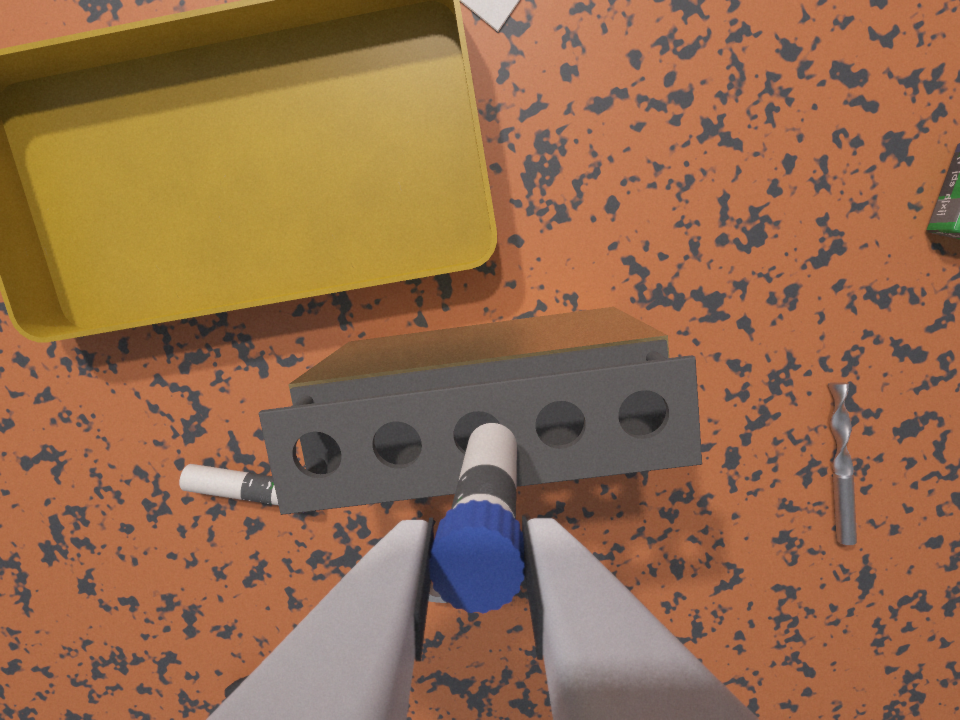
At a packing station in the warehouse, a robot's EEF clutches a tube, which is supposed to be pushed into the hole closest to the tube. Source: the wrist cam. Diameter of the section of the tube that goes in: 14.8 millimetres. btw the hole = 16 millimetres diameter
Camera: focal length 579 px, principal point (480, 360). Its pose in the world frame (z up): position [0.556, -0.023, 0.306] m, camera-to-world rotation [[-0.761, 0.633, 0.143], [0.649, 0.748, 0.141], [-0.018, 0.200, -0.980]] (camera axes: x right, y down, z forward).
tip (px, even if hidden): (492, 445)
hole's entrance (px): (478, 435)
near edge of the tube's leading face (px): (493, 424)
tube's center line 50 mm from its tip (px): (481, 524)
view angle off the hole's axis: 19°
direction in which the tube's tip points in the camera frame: [0.07, -0.21, 0.98]
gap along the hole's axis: 9 mm
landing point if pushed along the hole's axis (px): (492, 435)
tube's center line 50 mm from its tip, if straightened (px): (493, 523)
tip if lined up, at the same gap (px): (477, 444)

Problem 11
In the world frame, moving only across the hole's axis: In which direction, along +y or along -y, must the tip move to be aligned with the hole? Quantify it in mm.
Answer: -y, 3 mm

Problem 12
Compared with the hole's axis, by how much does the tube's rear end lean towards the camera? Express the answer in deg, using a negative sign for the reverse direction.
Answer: -1

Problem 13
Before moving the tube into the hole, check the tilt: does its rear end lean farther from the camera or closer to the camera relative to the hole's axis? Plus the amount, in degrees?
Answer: farther, 1°

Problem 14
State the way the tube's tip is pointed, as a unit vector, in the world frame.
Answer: [-0.04, 0.03, -1.00]

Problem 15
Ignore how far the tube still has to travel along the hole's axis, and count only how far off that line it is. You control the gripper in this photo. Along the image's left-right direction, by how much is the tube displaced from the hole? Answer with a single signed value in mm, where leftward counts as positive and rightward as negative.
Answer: -5 mm

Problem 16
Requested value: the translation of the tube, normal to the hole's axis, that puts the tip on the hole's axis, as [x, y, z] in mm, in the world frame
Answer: [3.4, -3.0, 0.0]

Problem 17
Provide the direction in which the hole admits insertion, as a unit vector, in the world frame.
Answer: [0.00, 0.00, -1.00]

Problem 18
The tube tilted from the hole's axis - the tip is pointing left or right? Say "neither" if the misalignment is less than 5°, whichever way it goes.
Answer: neither

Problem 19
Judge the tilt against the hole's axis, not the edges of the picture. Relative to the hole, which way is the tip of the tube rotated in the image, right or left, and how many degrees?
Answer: Right, 3 degrees
